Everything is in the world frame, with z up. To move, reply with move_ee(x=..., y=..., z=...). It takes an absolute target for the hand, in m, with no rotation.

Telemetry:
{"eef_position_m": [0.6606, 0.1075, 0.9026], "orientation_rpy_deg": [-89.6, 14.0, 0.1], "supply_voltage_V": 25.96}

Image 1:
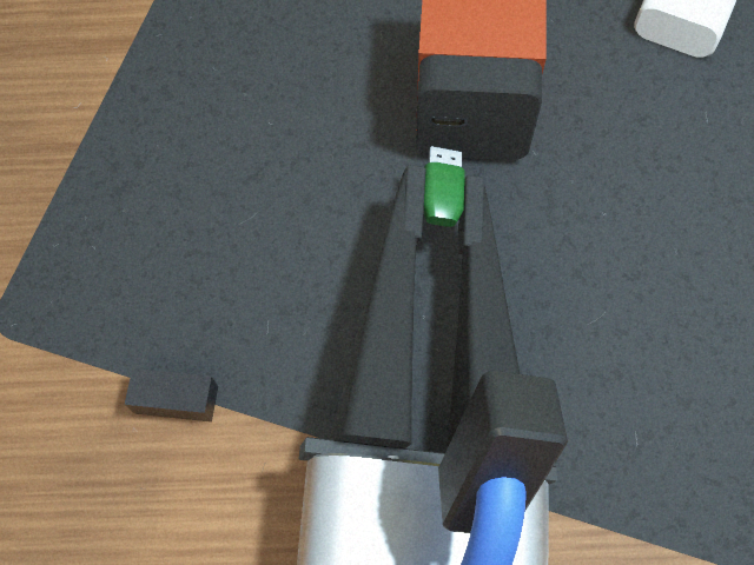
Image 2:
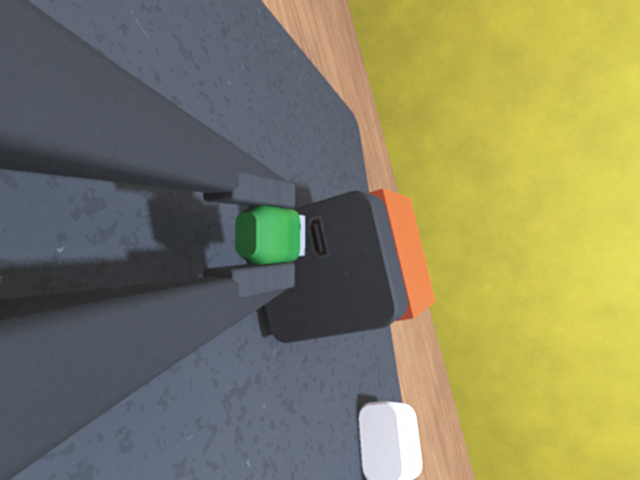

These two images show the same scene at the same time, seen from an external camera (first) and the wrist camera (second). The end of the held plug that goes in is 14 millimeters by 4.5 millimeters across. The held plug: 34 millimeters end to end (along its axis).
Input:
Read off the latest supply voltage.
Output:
25.96 V
